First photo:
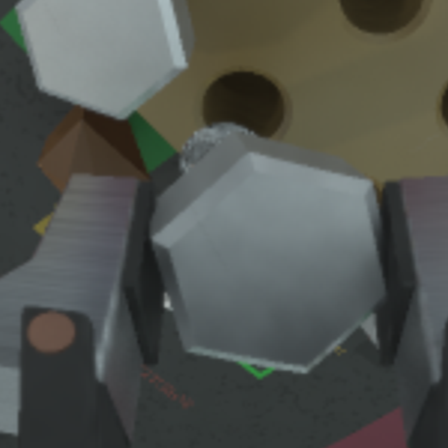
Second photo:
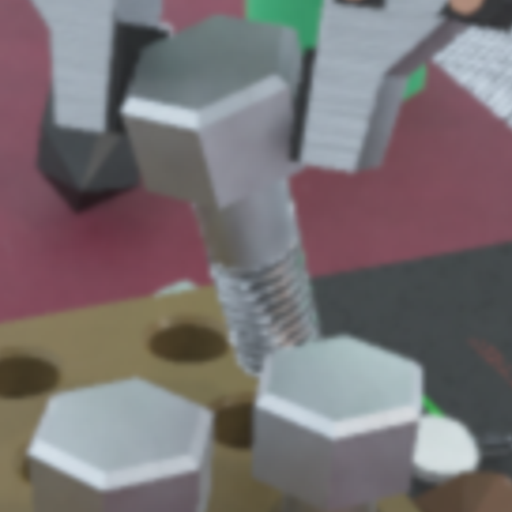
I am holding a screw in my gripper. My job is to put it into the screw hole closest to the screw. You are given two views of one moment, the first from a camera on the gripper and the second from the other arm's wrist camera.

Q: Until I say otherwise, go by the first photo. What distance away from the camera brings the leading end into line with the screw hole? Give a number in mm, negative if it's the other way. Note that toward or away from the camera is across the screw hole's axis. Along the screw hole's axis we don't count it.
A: -5
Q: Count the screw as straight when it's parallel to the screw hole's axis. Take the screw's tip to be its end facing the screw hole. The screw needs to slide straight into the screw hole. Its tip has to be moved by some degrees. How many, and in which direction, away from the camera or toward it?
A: 16 degrees, toward the camera.
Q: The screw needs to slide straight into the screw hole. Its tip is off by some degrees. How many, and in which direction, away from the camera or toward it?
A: 16 degrees, away from the camera.
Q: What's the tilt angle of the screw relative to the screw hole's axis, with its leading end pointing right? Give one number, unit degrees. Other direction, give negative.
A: -8
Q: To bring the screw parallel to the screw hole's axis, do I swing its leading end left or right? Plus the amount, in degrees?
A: Right, 8°
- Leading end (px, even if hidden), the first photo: (222, 163)
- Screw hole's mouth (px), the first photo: (242, 112)
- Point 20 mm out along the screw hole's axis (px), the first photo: (238, 159)
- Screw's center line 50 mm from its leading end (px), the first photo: (270, 254)
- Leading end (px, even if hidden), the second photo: (279, 350)
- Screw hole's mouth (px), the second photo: (251, 420)
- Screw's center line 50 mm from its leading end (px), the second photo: (217, 102)
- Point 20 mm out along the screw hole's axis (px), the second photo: (256, 324)
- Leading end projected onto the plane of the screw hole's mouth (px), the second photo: (275, 411)
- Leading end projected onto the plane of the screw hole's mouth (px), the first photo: (226, 133)
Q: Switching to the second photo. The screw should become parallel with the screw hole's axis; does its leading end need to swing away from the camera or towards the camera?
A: Towards
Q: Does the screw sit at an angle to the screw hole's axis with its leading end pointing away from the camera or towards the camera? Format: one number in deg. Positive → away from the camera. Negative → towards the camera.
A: 12
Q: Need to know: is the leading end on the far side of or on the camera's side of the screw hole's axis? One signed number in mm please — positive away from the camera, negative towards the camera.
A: 4
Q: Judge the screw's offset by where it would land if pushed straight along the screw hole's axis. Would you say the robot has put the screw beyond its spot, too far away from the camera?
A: Yes
